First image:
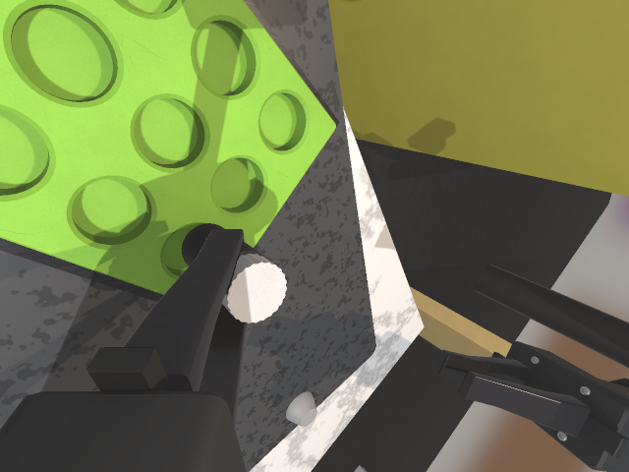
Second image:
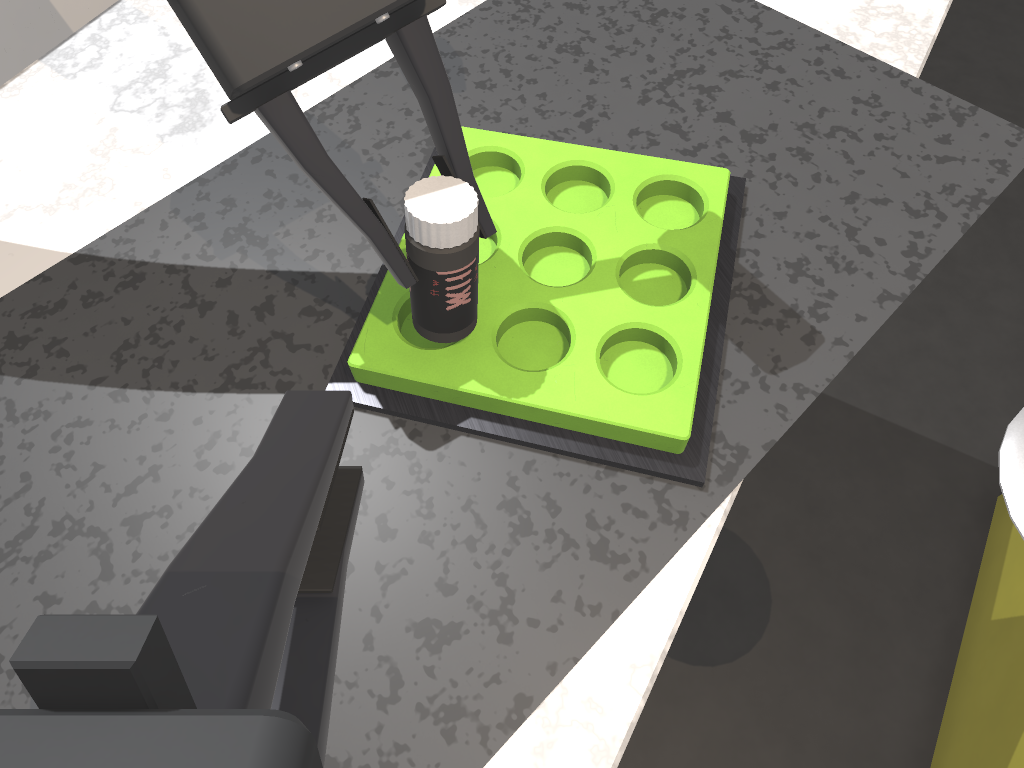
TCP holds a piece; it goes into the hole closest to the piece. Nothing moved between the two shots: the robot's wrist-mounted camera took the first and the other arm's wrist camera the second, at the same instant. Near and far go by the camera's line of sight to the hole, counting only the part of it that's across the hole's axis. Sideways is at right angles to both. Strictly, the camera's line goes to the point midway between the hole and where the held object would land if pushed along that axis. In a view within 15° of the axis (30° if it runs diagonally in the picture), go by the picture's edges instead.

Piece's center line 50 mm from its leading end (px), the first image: (240, 277)
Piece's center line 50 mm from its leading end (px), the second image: (442, 237)
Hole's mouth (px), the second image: (433, 315)
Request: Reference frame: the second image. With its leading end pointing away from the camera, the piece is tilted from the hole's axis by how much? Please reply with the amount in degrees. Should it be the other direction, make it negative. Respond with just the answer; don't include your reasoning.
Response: -5
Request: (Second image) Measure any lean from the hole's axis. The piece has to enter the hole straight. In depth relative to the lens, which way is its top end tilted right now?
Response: Away from the lens
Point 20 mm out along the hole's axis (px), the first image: (208, 267)
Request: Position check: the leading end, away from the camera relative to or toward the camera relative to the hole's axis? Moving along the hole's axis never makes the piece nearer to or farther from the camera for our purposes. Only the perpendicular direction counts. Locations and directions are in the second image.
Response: Toward
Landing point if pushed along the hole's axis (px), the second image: (445, 323)
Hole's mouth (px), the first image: (194, 253)
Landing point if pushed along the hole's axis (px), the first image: (205, 245)
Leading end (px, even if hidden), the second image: (445, 321)
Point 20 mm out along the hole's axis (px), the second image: (427, 288)
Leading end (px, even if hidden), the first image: (206, 246)
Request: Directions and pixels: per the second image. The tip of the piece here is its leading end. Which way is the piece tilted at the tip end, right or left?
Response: Left
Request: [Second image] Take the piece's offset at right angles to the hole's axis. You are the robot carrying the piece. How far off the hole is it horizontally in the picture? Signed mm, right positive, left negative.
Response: +4.7 mm
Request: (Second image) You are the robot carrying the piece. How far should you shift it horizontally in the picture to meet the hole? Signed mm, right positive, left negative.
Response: -4.7 mm
